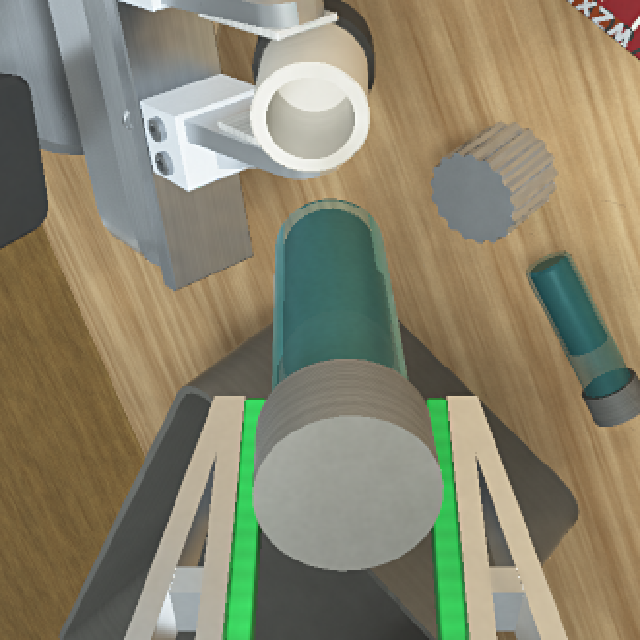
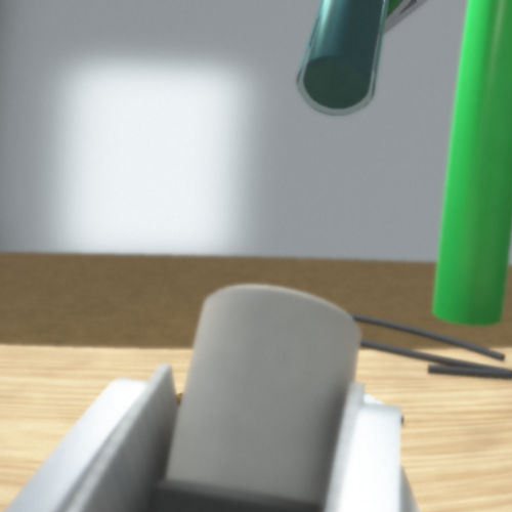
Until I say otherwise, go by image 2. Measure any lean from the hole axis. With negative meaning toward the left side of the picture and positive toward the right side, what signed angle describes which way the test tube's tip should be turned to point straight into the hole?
-2°

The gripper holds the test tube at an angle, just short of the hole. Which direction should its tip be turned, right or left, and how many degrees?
Left, 2 degrees

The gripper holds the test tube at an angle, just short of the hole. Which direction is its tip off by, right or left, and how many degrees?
Right, 2 degrees

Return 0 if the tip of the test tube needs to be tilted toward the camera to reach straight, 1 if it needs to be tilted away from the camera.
1

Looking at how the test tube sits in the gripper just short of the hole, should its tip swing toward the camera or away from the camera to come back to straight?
Its tip should swing 4° away from the camera.

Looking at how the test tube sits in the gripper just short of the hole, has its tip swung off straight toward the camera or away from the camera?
Its tip has swung 4° toward the camera.

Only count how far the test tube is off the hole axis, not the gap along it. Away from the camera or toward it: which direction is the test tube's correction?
Toward the camera.
